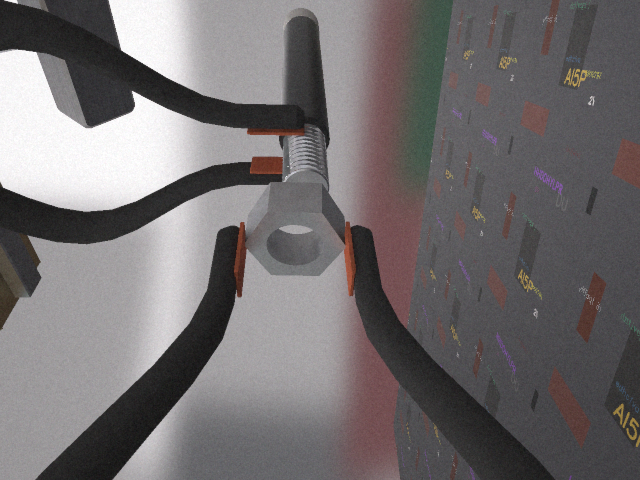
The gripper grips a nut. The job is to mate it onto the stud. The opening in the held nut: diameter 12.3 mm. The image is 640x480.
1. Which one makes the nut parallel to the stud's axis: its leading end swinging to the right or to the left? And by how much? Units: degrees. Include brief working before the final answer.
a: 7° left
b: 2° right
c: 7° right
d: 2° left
Leading end at (296, 214)
10 mm back along its center line: (295, 245)
If it were straight, that would be at (296, 244)
The difference has a component of 1.7 px to the left
At about 4.63 px/mm, that's 1.7 / 4.63 = 0.4 mm
Its back end leans asin(0.4 / 10) = 2° that way, so its leading end points to the right
=> d
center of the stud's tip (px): (305, 189)
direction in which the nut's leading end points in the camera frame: [0.00, -0.70, 0.72]
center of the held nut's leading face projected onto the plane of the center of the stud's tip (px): (296, 189)
